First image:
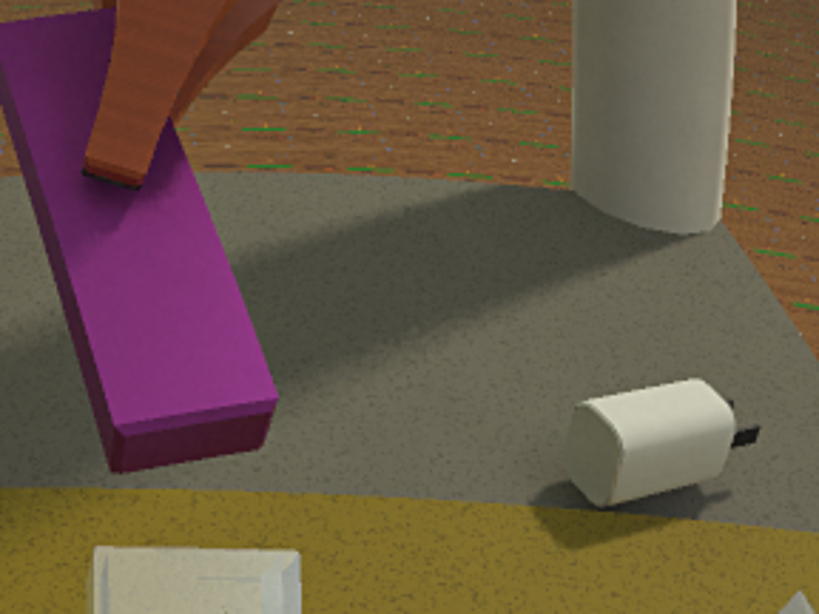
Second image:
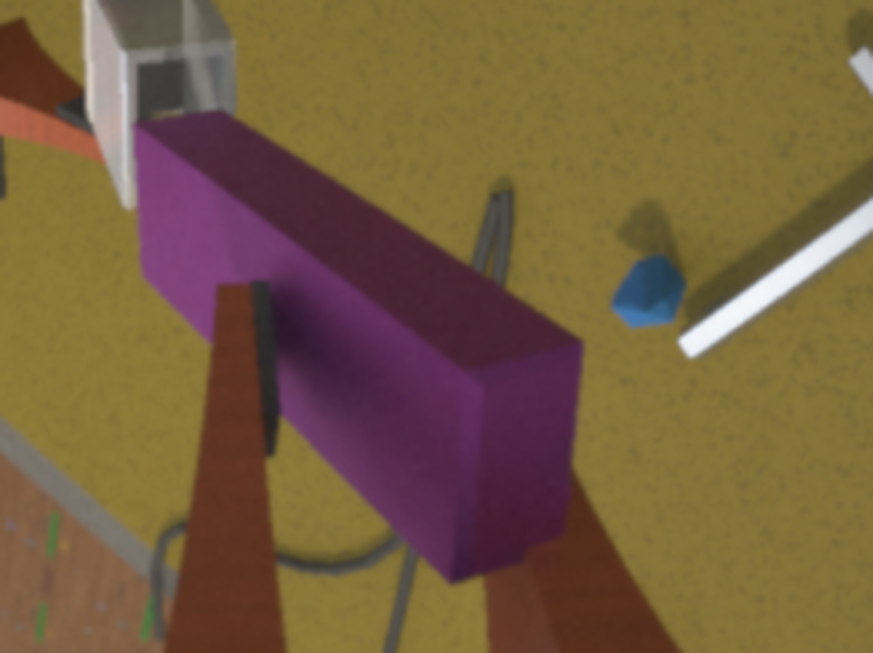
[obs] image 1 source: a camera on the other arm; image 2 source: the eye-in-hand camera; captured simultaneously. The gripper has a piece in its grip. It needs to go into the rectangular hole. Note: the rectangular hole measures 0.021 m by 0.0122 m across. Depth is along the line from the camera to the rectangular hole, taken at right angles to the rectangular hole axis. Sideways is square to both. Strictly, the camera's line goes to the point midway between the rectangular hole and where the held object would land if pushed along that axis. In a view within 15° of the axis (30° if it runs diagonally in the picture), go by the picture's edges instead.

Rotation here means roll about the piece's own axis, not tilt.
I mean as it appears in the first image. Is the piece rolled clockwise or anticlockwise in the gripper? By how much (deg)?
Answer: Clockwise, 2°
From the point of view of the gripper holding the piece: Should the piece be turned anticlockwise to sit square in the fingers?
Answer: No
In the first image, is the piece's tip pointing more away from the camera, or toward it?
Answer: Toward
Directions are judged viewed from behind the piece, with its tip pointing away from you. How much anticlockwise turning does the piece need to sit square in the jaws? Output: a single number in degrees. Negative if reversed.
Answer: -2
